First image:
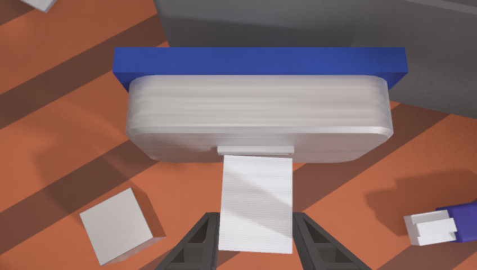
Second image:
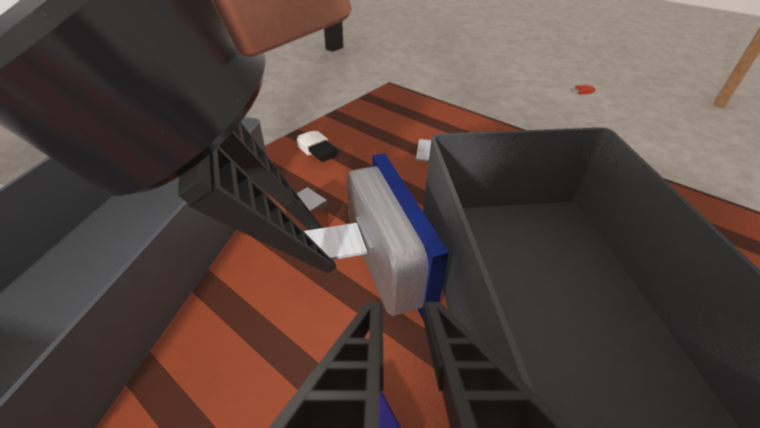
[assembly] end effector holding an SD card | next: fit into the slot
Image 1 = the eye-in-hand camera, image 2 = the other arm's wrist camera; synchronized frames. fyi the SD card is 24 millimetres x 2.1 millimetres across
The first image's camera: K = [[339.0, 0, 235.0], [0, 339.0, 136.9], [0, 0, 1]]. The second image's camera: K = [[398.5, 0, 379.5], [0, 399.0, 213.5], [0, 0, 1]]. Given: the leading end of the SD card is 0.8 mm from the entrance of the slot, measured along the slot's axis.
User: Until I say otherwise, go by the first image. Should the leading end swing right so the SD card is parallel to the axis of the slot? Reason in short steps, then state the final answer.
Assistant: Leading end at (258, 157)
30 mm back along its center line: (255, 245)
If it were straight, that would be at (259, 245)
The difference has a component of 4.4 px left
At about 3.03 px/mm, that's 4.4 / 3.03 = 1.5 mm
Its tail end leans asin(1.5 / 30) = 3° that way, so its leading end points right
So: No

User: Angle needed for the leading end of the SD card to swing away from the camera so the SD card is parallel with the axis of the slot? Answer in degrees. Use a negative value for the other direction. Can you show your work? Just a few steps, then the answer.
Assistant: If it were straight, the SD card would be seen about 78° from end-on
It's seen about 76° from end-on
Its tail end leans 78 - 76 = 2° toward the camera, so its leading end points away from the camera
So: -2

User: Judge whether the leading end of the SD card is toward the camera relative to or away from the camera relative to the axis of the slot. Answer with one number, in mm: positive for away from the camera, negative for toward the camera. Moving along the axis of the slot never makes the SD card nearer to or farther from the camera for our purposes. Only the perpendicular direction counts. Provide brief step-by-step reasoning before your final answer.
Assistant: The first image: leading end at (258, 157), slot at (255, 154)
The second image: leading end at (361, 237), slot at (362, 234)
Let g be the gap along the axis, d the offset away from the first image's camera, and s the offset to the right in the first image
s ≈ 0.9 mm
In the first image it looks 1.0 mm out along the axis: 0.98 g + 0.22 d = 1.0
In the second image it looks 1.5 mm across the axis (down is positive): 0.74 d + 0.67 s = 1.5
Solving: g = 0.7 mm, d = 1.2 mm
So: 1.2
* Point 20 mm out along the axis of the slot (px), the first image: (256, 212)
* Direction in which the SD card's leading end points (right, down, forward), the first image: [0.05, -0.95, 0.30]
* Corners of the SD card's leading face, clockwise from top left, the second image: (356, 222), (367, 251), (367, 253), (356, 225)
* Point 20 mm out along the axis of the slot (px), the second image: (328, 242)
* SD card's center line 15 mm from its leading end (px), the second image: (336, 242)
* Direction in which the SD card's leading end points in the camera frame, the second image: [0.96, -0.15, 0.24]
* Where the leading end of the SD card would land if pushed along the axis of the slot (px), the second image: (363, 237)
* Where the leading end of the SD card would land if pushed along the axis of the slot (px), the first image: (257, 154)
